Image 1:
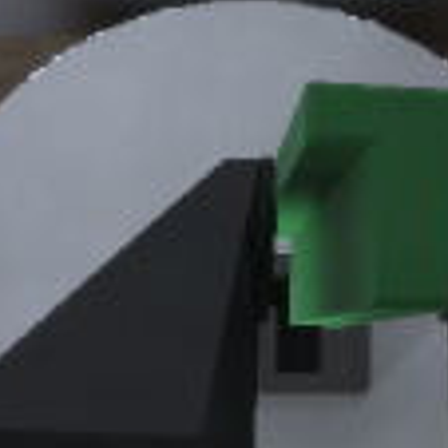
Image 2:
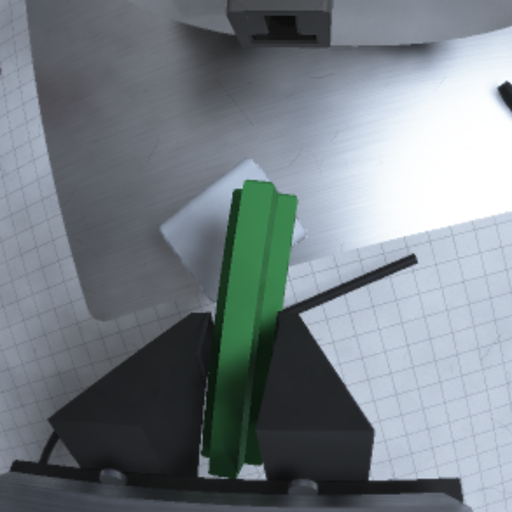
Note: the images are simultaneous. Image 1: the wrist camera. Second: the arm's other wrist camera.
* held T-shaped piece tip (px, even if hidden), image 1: (316, 265)
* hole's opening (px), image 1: (299, 323)
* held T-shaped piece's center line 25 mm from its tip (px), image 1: (339, 249)
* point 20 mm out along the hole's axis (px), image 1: (299, 303)
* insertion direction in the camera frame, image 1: [-0.06, 0.25, 0.97]
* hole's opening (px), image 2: (281, 30)
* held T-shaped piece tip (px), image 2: (263, 187)
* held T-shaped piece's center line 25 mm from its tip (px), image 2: (248, 288)
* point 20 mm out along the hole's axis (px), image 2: (276, 103)
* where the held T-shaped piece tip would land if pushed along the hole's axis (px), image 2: (273, 32)
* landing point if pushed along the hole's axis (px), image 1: (313, 314)

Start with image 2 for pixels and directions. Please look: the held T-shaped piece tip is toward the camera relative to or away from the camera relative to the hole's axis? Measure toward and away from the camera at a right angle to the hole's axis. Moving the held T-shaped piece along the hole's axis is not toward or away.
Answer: away

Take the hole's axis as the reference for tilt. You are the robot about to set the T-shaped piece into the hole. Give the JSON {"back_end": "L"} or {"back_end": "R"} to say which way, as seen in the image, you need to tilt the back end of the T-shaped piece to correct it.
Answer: {"back_end": "R"}

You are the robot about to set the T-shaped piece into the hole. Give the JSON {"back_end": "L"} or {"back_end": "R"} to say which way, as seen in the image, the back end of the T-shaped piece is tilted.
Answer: {"back_end": "L"}

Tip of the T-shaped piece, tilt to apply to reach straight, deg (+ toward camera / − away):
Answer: 7°

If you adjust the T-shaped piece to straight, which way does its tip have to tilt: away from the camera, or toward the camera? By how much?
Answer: Toward the camera, 7 degrees

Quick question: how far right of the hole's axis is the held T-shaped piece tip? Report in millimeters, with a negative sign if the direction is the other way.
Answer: -2

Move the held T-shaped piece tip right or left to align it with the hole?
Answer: right

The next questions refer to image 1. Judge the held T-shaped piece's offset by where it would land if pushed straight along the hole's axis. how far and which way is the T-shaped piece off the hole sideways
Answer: 2 mm right

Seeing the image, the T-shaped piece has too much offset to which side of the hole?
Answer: The right
